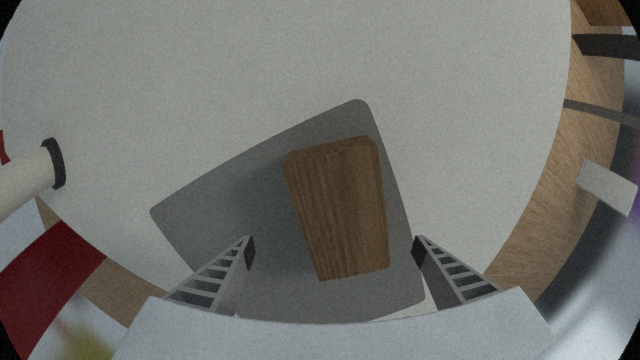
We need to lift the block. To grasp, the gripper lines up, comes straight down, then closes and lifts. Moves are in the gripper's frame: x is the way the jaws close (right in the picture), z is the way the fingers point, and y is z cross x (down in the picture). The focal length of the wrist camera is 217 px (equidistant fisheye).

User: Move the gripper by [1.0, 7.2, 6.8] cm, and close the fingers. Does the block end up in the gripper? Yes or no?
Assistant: No
